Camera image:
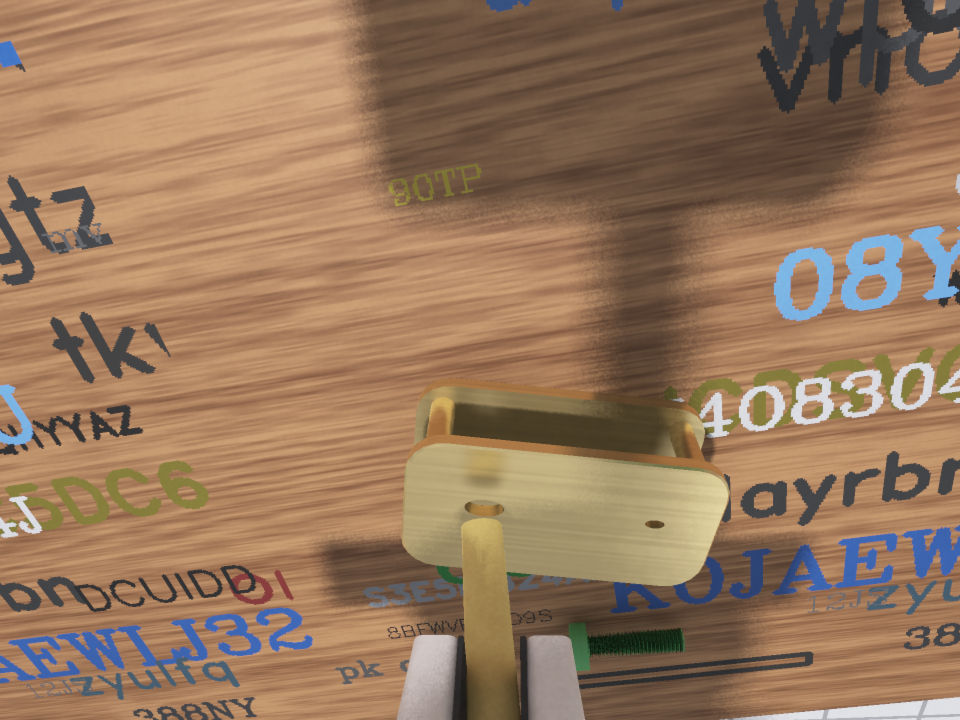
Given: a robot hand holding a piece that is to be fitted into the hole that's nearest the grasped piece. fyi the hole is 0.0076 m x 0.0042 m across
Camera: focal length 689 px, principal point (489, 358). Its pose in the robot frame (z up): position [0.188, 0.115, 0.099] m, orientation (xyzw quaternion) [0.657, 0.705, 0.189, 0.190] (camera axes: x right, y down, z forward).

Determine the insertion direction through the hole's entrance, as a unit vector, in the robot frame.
[0.00, 0.00, -1.00]
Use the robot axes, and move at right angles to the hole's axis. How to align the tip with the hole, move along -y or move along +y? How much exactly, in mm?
0.4 mm +y
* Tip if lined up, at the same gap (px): (483, 532)
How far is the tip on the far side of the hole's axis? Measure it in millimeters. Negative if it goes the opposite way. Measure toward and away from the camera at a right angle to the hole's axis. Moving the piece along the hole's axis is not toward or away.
-1.5
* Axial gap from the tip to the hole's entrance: 6.2 mm
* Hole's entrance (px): (484, 508)
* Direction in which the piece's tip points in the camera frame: [-0.06, -0.50, 0.86]
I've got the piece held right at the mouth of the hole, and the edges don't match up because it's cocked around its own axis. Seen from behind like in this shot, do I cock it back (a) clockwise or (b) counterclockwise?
a
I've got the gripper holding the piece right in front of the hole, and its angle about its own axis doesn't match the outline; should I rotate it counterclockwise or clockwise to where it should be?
Rotate it 8.0° clockwise.
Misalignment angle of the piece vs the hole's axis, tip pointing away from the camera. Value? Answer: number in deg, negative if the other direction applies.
1.0
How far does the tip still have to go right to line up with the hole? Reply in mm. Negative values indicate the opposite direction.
0.3
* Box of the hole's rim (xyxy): [464, 499, 503, 516]
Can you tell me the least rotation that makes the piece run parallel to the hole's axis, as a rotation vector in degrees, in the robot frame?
[4, 1, 0]
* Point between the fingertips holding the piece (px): (493, 667)
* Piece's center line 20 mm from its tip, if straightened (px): (477, 619)
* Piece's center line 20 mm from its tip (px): (487, 617)
